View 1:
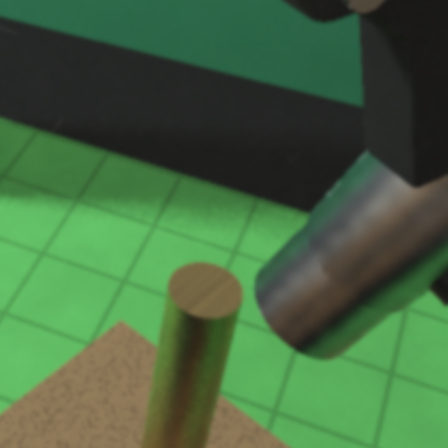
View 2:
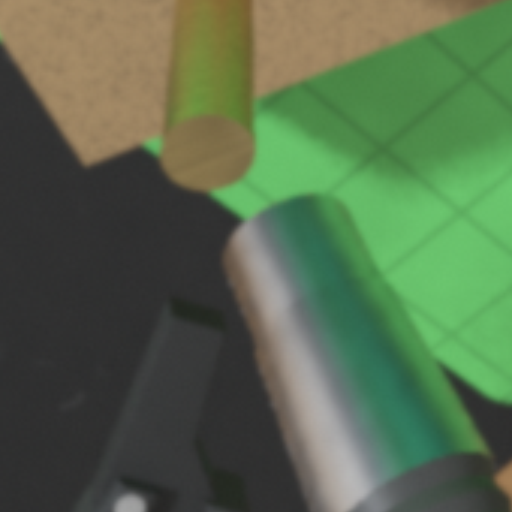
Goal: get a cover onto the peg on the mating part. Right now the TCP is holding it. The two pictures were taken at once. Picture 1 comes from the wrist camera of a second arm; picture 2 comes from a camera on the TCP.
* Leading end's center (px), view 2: (286, 237)
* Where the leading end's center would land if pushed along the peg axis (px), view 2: (285, 220)
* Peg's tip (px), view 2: (208, 153)
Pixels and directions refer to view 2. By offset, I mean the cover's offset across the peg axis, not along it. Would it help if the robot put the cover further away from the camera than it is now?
No
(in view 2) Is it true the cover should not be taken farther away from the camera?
Yes
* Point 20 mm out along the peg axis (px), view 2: (203, 260)
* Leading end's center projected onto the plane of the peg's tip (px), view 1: (296, 325)
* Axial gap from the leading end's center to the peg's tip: 3 mm
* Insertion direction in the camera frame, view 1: [-0.06, 0.74, 0.67]
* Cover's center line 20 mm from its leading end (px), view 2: (347, 368)
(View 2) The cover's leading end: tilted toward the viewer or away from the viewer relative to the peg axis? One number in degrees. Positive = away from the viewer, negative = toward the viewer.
-14
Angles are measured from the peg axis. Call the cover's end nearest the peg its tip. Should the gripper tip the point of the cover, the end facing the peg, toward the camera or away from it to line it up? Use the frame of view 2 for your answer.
Away from it
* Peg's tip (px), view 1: (205, 289)
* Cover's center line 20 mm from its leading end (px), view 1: (388, 231)
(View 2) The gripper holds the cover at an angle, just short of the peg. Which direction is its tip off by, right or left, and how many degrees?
Left, 19 degrees
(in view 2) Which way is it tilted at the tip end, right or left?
left
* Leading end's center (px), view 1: (301, 310)
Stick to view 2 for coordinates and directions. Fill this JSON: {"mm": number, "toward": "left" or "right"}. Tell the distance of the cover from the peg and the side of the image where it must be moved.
{"mm": 10, "toward": "left"}
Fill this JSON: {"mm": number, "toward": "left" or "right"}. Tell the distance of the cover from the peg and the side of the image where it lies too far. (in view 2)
{"mm": 10, "toward": "right"}
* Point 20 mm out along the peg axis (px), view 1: (225, 192)
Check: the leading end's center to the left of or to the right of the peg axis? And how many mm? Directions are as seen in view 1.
15 mm right
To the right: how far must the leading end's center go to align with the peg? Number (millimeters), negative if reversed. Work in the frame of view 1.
-15
